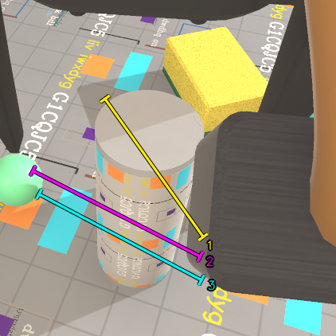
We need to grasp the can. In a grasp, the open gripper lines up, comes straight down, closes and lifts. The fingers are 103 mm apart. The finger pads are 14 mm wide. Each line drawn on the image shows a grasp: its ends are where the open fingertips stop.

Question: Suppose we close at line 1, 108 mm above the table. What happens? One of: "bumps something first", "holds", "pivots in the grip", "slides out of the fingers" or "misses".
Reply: holds
